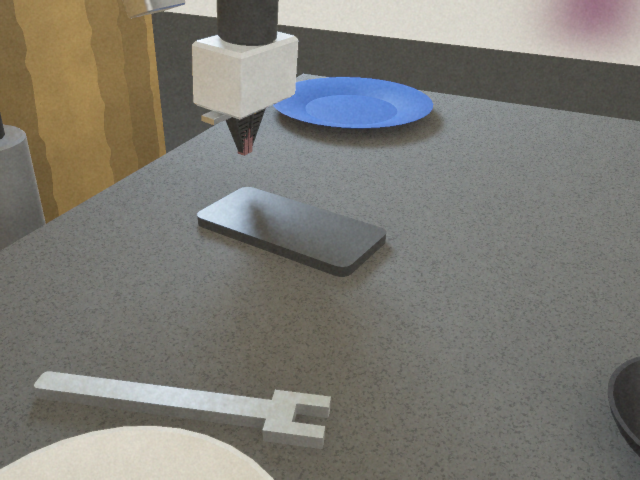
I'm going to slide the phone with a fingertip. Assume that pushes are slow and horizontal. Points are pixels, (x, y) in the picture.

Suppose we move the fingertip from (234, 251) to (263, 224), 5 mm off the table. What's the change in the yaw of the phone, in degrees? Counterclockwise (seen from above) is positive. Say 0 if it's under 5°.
-19
